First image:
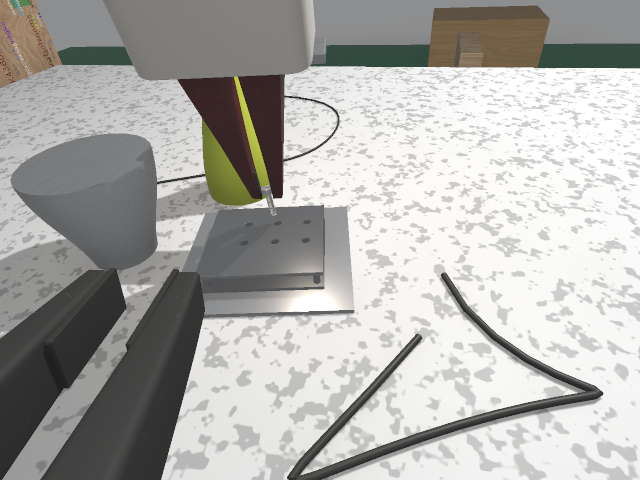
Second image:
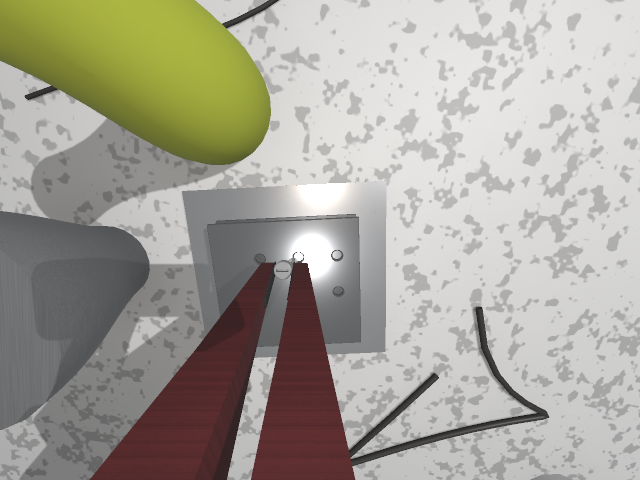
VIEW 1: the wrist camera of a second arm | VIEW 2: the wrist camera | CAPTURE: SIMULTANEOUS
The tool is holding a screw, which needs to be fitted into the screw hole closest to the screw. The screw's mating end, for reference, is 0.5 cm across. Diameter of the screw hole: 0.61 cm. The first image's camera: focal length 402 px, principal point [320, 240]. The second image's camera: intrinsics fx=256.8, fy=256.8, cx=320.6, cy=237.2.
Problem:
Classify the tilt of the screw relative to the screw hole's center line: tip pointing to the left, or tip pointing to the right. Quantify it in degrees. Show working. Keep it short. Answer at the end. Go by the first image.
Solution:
Tip at [273, 214]
20 mm back along its center line: [267, 192]
If it were straight, that would be at [270, 194]
The difference has a component of 2.4 px to the left
At about 1.26 px/mm, that's 2.4 / 1.26 = 1.9 mm
Its tail end leans asin(1.9 / 20) = 5° that way, so its tip points to the right
Answer: Right, 5 deg

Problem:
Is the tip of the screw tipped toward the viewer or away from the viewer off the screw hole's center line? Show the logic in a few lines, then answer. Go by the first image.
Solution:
If it were straight, the screw would be seen about 56° from end-on
It's seen about 64° from end-on
Its tail end leans 64 - 56 = 8° away from the viewer, so its tip points toward the viewer
Answer: Toward

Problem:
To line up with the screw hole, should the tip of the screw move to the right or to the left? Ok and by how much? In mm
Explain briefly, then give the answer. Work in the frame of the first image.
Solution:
Tip at [273, 214], screw hole at [277, 222]
Gap along the axis ≈ 8.2 mm
Pushed straight in, it lands at [274, 222]
Its miss has a component of 2.5 px to the left
Scale that way ≈ 1.2 px/mm
Offset = 2.5 / 1.2 = 2.1 mm
Answer: Right, 2.1 mm

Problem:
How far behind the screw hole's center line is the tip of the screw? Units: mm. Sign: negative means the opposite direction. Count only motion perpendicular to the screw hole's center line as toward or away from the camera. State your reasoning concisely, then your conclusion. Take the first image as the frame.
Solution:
The first image: tip at [273, 214], screw hole at [277, 222]
The second image: tip at [293, 261], screw hole at [298, 257]
Let g be the gap along the axis, d the offset away from the first image's camera, and s the offset to the right in the first image
s ≈ -2.1 mm
In the first image it looks 7.0 mm out along the axis: 0.82 g + 0.58 d = 7.0
In the second image it looks 3.1 mm out along the axis: 0.3 g - 0.82 d - 0.49 s = 3.1
Solving: g = 8.2 mm, d = 0.5 mm
Answer: 0.5
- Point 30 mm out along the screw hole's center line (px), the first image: [272, 192]
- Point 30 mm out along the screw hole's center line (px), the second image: [293, 274]
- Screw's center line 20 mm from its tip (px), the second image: [284, 268]
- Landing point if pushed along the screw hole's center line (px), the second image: [294, 257]
